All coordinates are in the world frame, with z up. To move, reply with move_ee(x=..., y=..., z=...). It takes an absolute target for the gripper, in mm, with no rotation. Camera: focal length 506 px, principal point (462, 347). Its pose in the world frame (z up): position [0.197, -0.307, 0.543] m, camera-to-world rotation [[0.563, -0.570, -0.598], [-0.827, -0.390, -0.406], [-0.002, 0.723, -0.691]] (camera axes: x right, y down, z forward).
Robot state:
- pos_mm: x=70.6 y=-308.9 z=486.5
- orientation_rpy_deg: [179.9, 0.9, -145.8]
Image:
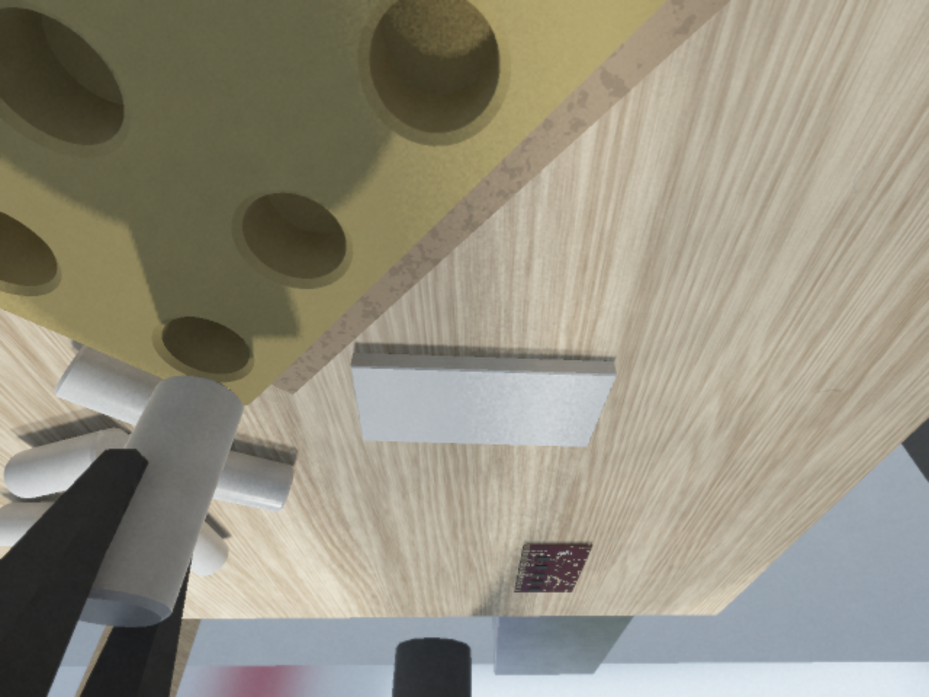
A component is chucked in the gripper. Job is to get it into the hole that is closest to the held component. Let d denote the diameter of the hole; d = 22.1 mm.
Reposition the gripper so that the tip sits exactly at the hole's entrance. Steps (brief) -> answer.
Now at x=70.6 y=-308.9 z=486.5
Move by x=5.5 y=4.2 z=-10.1
x: 70.6 + 5.5 = 76.1
y: -308.9 + 4.2 = -304.7
z: 486.5 - 10.1 = 476.4
=> move_ee(x=76.1, y=-304.7, z=476.4)

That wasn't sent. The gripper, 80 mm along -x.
move_ee(x=-9.4, y=-308.9, z=486.5)
